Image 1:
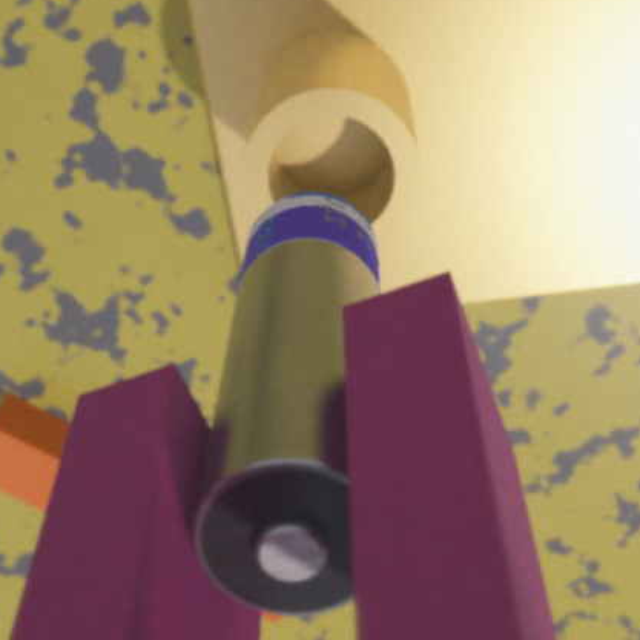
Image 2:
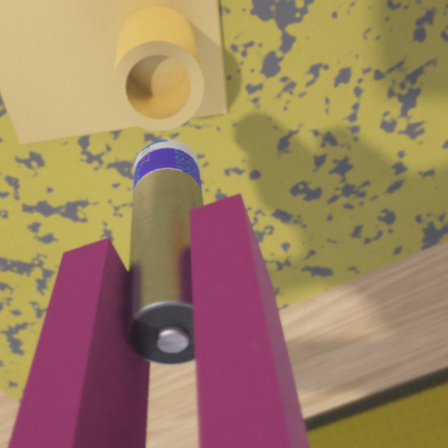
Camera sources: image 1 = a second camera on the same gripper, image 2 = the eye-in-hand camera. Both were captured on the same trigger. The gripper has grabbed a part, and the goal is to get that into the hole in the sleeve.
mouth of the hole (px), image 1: x=331, y=178
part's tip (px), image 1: x=312, y=254
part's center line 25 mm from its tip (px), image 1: x=304, y=369
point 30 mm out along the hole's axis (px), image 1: x=327, y=271
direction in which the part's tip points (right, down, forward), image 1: [0.03, -0.56, 0.83]
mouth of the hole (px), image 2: x=158, y=88
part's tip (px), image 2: x=166, y=168
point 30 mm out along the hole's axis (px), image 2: x=158, y=142
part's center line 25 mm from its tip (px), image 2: x=168, y=237
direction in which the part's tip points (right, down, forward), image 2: [-0.02, -0.67, 0.75]
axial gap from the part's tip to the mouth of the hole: 34.4 mm
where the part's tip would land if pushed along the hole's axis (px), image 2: x=164, y=102
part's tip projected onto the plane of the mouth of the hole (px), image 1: x=319, y=149
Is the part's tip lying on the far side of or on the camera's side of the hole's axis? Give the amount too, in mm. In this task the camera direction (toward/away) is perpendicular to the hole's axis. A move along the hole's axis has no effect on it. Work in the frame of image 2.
4.0 mm to the far side
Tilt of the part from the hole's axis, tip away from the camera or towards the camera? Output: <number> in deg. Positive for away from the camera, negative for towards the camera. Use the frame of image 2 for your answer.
0
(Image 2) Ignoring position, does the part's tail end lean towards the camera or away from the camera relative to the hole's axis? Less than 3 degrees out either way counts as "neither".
neither
